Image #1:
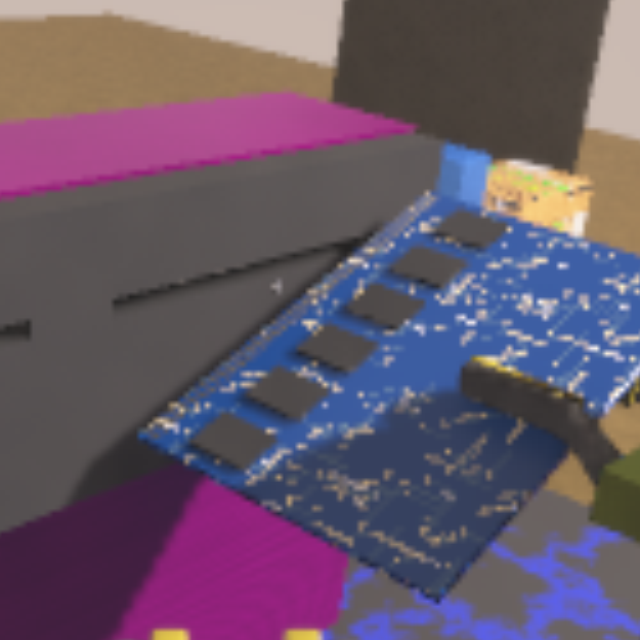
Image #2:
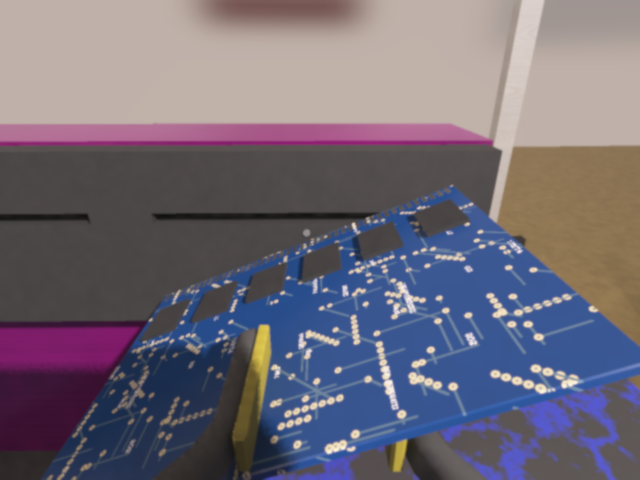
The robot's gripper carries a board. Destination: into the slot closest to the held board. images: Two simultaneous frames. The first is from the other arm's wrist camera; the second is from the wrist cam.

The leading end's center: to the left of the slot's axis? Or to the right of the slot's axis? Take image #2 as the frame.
Left
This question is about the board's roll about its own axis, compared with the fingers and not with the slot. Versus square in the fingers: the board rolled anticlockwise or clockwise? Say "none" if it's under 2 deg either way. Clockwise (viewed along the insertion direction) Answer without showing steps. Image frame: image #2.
Anticlockwise
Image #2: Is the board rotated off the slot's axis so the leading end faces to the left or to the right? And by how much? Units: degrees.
Right, 1 deg
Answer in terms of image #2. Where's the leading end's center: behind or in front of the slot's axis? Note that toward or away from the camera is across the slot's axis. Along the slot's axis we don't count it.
Behind
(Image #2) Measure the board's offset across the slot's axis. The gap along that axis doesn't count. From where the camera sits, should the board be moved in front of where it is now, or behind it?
in front
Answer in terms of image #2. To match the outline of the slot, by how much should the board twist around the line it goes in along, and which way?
Clockwise, 23°.
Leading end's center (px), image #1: [296, 304]
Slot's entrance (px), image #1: [280, 264]
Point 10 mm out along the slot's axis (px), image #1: [320, 279]
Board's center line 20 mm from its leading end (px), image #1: [380, 338]
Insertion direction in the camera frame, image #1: [-0.74, -0.32, 0.60]
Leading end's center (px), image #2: [300, 246]
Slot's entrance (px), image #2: [306, 218]
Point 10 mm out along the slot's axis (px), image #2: [305, 232]
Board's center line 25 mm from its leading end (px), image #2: [295, 296]
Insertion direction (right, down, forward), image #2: [-0.01, -0.42, 0.91]
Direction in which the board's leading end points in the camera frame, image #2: [0.00, -0.42, 0.91]
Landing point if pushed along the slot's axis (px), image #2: [301, 236]
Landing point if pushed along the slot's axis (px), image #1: [271, 294]
